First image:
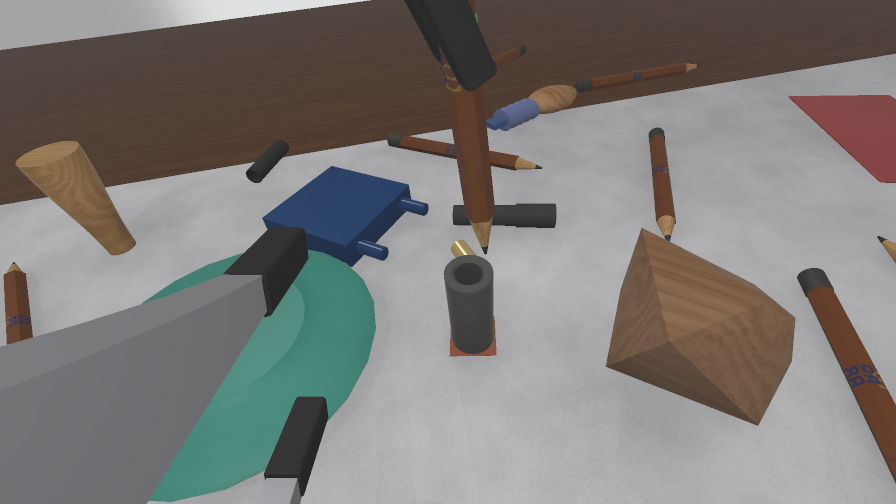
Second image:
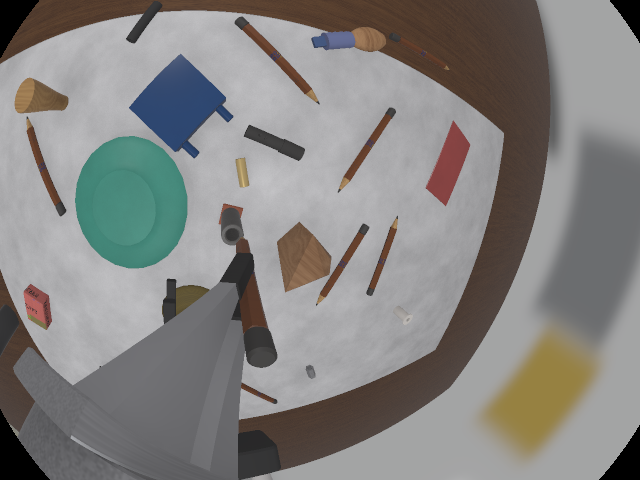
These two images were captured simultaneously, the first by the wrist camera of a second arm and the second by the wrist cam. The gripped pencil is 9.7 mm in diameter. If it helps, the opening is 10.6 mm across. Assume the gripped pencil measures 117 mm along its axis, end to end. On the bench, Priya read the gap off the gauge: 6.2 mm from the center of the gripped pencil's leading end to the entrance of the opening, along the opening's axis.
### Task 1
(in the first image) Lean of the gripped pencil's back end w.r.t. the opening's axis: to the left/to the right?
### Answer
left

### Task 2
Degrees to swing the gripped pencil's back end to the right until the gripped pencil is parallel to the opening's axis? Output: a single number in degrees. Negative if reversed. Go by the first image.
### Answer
+4

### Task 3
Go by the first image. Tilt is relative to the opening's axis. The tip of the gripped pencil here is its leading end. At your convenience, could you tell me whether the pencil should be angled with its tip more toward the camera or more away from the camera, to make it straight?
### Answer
Away
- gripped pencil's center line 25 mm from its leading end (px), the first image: (477, 192)
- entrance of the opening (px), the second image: (232, 235)
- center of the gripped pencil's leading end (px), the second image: (241, 236)
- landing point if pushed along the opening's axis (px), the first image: (485, 265)
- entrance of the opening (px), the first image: (468, 272)
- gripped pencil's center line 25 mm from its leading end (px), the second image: (243, 249)
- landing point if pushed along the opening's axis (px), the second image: (241, 233)
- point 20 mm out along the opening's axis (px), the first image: (465, 231)
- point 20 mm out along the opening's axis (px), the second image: (233, 247)

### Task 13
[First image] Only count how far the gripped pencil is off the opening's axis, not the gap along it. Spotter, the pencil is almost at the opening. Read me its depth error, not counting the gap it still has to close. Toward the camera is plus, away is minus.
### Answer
-2.8 mm

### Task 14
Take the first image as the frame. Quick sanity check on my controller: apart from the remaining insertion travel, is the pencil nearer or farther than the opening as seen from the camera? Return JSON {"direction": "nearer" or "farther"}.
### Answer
{"direction": "farther"}
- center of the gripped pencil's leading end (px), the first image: (485, 253)
